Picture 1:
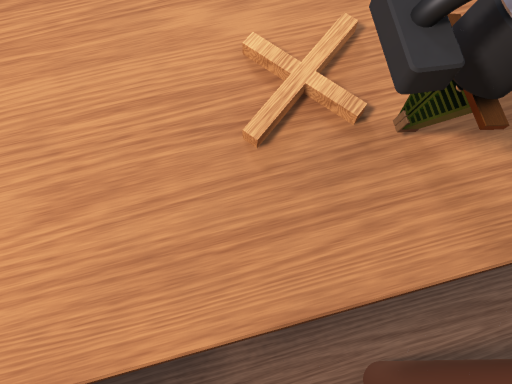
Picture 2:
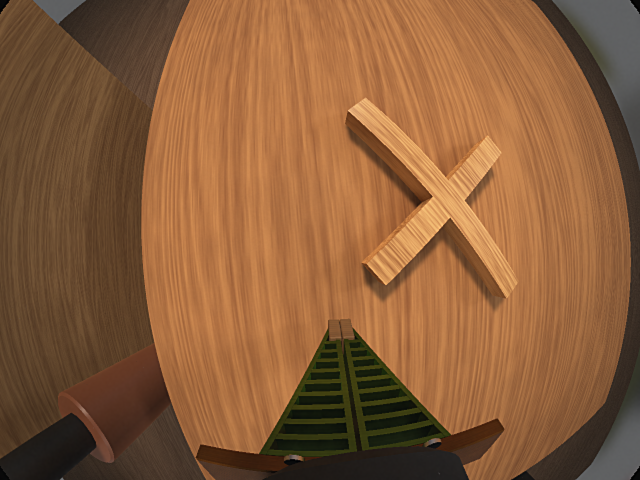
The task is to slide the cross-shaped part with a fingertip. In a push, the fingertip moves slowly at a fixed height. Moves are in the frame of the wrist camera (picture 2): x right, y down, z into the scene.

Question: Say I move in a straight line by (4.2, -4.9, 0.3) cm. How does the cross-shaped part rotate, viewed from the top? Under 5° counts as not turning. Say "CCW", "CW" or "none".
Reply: none
